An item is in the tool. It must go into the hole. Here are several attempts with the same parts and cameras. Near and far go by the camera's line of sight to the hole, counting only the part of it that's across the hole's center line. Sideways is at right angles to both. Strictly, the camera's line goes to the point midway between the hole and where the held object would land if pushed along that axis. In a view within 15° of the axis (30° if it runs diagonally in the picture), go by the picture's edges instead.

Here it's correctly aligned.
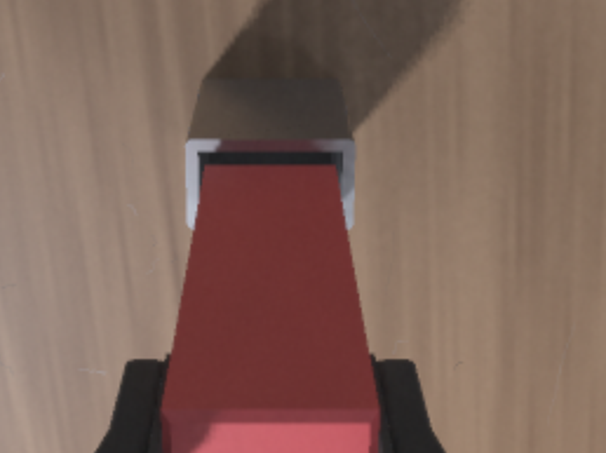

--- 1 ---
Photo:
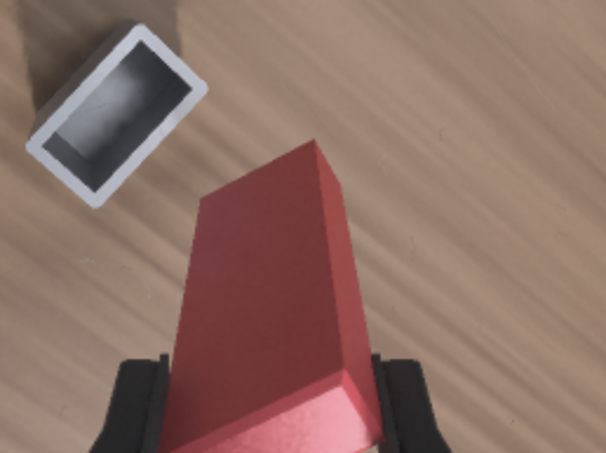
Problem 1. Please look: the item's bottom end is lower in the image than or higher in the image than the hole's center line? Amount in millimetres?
14.5 mm lower

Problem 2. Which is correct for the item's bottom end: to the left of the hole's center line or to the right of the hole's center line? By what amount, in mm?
30.2 mm right

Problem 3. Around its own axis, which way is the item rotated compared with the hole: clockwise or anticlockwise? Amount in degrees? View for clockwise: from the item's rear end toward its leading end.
16° clockwise

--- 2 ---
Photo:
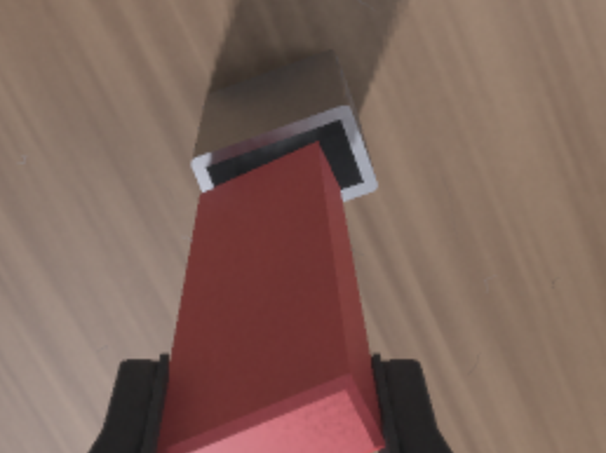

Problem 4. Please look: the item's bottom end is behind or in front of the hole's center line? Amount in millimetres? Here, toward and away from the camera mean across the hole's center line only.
1.9 mm behind

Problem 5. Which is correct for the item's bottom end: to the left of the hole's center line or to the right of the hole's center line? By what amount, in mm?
3.1 mm left

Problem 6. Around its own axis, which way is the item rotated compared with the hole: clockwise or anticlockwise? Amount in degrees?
5° anticlockwise

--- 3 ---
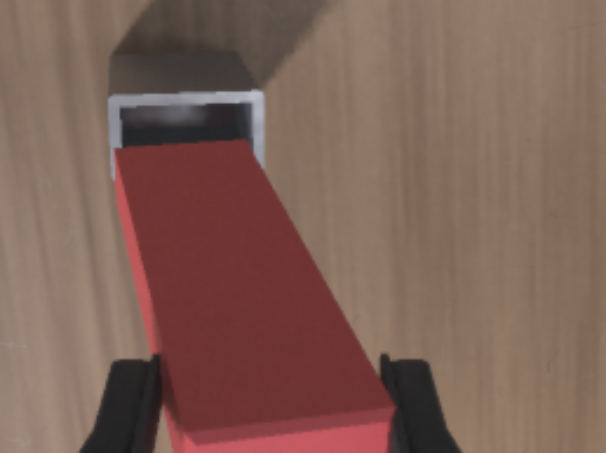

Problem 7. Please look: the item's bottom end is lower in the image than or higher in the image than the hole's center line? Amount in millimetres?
0.5 mm higher

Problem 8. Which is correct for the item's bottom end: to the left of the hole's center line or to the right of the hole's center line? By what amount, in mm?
3.2 mm left

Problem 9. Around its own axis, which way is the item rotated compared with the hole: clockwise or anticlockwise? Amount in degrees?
0°

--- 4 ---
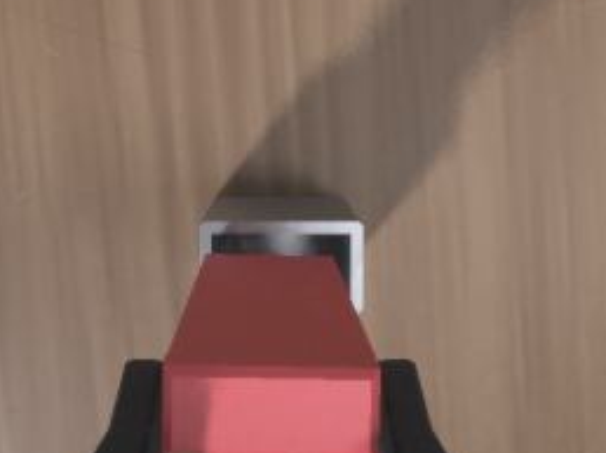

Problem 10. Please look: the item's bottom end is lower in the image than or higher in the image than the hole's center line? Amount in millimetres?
1.9 mm lower

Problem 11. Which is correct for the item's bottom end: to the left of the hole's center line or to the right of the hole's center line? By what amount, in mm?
2.7 mm left

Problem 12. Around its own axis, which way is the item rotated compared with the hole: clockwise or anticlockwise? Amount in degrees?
1° clockwise

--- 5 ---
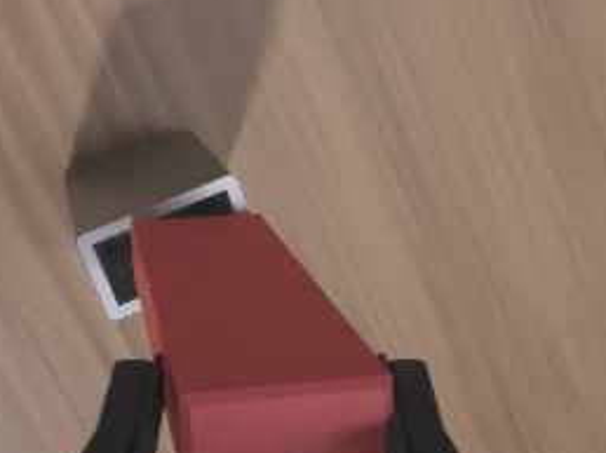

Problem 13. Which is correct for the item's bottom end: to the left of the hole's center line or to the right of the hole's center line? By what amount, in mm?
4.8 mm right

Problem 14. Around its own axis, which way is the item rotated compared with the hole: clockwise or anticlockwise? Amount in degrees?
19° clockwise

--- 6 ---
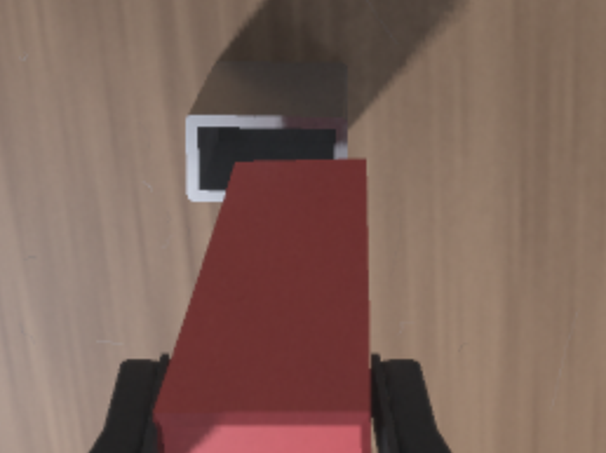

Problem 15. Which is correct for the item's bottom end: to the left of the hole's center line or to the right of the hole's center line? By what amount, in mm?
8.3 mm right

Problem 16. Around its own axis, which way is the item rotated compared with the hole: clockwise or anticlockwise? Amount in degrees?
3° anticlockwise
